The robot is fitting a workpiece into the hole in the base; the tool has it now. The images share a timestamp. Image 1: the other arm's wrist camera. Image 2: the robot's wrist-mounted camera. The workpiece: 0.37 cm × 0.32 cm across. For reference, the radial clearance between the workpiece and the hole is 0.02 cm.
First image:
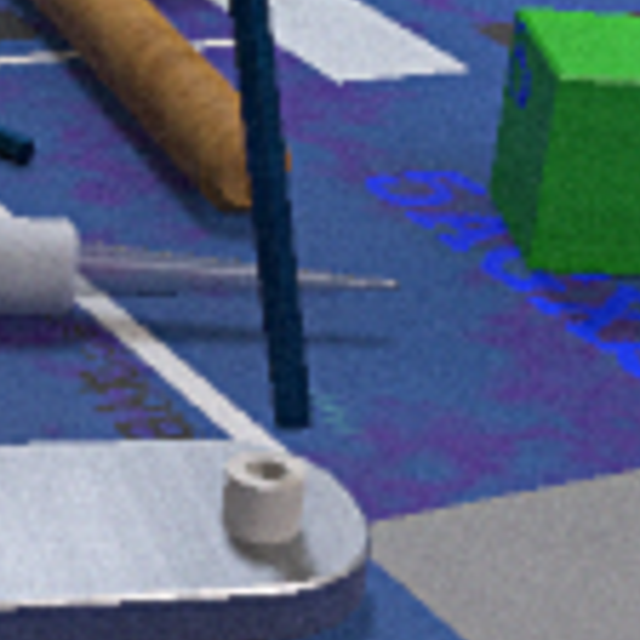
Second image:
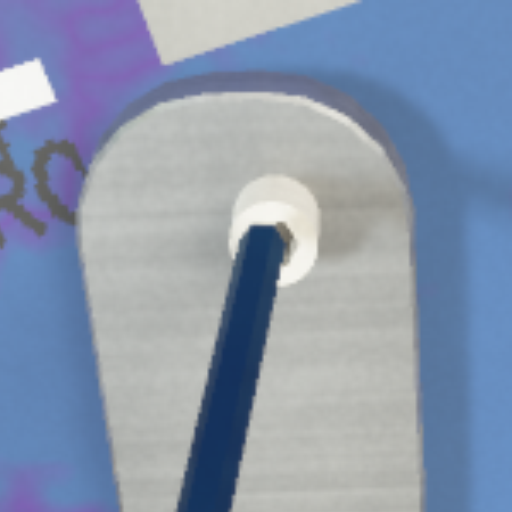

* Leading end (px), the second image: (263, 240)
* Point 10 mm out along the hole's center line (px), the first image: (279, 367)
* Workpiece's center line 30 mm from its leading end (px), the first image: (259, 97)
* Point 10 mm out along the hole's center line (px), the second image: (267, 298)
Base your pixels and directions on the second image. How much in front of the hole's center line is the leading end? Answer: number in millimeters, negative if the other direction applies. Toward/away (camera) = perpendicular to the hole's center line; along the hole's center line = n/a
2.0
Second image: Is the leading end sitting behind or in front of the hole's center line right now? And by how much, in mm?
In front, 2.0 mm
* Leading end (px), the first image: (293, 425)
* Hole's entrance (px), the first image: (266, 469)
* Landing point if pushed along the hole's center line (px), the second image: (265, 219)
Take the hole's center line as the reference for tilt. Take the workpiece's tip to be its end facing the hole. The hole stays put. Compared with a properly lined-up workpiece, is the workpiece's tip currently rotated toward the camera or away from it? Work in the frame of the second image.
The tip is rotated 12° toward the camera.
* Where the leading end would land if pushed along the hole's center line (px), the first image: (288, 466)
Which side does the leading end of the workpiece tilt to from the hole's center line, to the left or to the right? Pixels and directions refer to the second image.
Right
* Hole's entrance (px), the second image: (273, 244)
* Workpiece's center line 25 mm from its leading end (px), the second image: (216, 451)
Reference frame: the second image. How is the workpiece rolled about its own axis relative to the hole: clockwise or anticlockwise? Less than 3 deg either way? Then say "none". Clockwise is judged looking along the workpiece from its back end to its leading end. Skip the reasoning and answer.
Clockwise
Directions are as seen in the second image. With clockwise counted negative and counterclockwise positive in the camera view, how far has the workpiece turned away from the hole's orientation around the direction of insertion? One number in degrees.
-7°
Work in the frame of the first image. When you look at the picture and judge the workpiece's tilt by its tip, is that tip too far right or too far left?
The tip is too far right.
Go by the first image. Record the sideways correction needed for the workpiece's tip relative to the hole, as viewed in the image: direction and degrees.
Left, 12°
